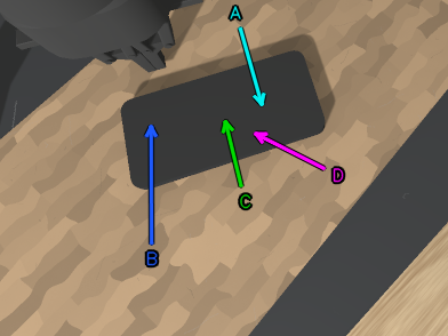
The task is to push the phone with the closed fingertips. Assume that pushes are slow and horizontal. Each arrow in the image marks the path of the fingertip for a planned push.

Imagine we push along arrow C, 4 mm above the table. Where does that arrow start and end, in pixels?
From (241, 185) to (225, 121)

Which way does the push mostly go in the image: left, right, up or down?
up

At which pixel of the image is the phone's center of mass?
(223, 116)

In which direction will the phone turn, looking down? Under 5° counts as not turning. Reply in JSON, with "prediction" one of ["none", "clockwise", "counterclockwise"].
{"prediction": "none"}
